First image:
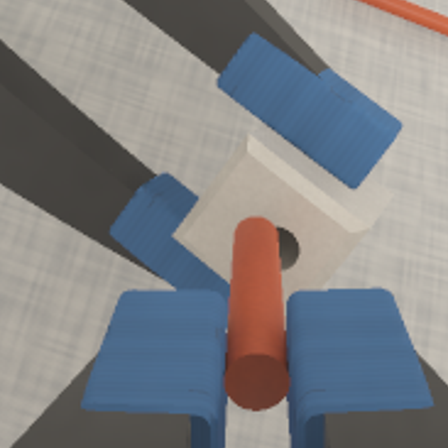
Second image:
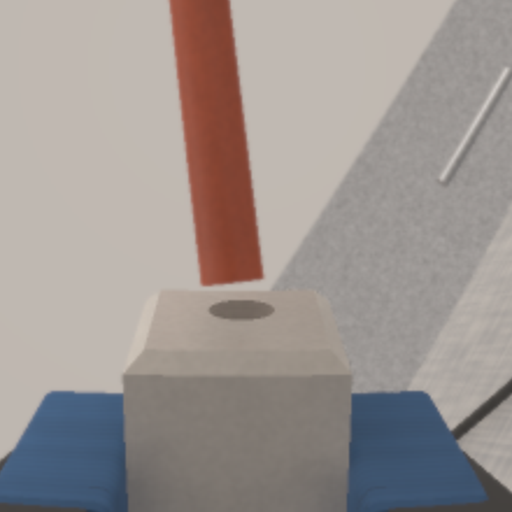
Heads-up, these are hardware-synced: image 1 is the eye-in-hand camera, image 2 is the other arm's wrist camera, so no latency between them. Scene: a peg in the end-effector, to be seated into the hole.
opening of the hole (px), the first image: x=277, y=249
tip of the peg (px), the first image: x=255, y=237
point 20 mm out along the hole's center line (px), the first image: x=232, y=290
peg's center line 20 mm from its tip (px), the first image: x=256, y=289
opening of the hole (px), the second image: x=241, y=309
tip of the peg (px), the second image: x=232, y=282
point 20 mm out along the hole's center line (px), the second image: x=241, y=101
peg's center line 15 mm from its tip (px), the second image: x=213, y=122
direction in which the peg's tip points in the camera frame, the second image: [0.12, 0.97, -0.21]
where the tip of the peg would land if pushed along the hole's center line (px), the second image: x=232, y=319
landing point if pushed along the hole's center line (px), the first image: x=263, y=230
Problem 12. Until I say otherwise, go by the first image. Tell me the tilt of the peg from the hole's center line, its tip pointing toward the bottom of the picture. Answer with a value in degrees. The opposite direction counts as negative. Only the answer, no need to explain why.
-3
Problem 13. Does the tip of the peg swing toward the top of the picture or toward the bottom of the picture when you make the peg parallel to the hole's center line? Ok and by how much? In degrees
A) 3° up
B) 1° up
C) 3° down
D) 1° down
C
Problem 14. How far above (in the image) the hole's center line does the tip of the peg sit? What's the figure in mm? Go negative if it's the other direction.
2
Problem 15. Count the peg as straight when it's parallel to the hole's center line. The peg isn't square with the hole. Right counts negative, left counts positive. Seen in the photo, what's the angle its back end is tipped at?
-16°
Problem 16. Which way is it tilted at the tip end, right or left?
left
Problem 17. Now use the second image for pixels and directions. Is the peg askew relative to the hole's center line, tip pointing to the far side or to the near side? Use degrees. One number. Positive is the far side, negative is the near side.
-15
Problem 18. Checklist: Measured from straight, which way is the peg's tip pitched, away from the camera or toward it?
The tip is pitched 15° toward the camera.
